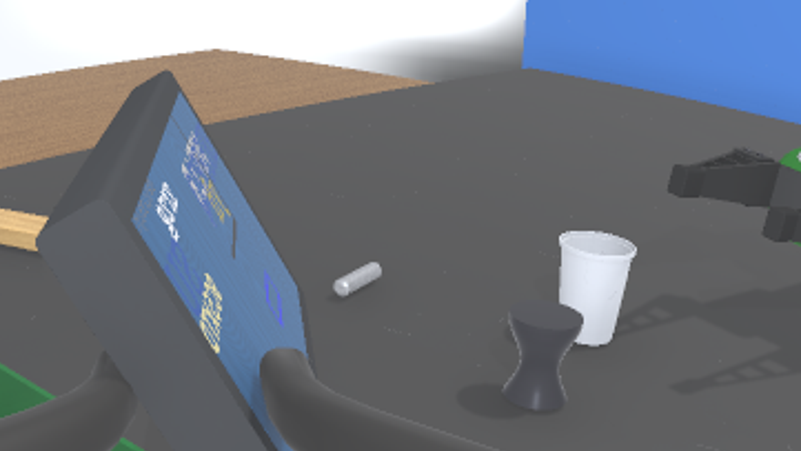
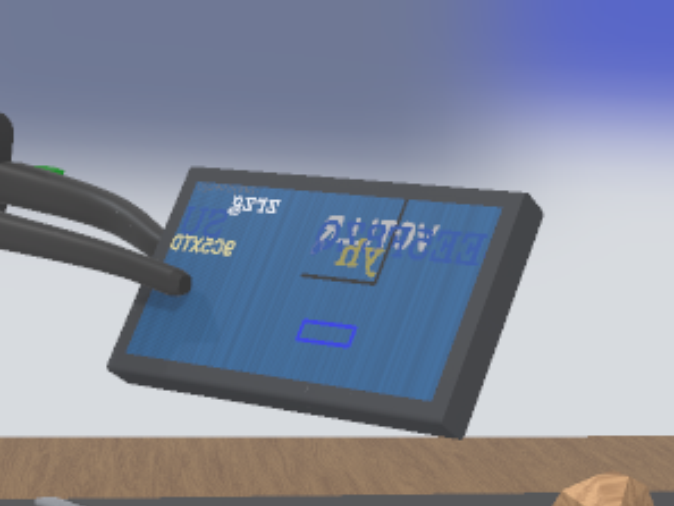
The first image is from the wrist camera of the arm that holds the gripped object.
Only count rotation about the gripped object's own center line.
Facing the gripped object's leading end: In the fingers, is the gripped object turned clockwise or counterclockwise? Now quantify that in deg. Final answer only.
31° clockwise

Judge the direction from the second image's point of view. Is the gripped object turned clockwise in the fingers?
Yes

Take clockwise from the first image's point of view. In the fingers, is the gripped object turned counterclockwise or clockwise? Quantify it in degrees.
31° counterclockwise
